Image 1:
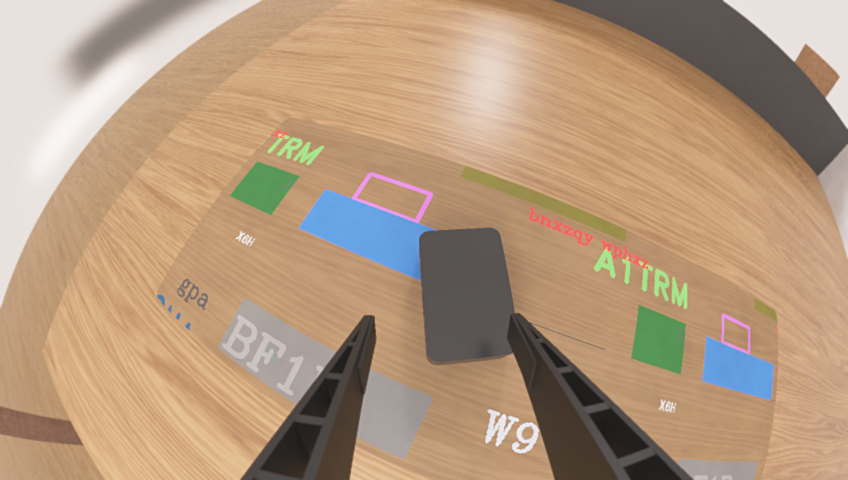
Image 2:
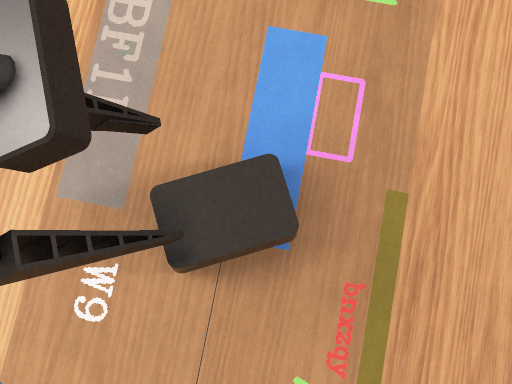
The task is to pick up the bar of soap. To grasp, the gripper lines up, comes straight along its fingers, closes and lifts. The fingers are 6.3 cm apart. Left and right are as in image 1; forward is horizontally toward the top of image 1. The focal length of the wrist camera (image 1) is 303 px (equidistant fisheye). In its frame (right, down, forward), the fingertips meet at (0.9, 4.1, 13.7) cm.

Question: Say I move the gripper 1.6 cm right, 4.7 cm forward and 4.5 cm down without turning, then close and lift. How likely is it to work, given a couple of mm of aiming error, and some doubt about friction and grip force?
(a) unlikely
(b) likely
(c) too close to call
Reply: b

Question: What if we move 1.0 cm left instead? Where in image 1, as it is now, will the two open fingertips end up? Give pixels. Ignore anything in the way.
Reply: (355, 326) and (488, 326)

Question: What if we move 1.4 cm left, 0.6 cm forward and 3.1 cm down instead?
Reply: (359, 327) and (469, 328)

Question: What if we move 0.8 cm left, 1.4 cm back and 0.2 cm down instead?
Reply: (358, 356) and (493, 356)

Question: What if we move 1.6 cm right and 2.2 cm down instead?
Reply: (411, 336) and (525, 332)
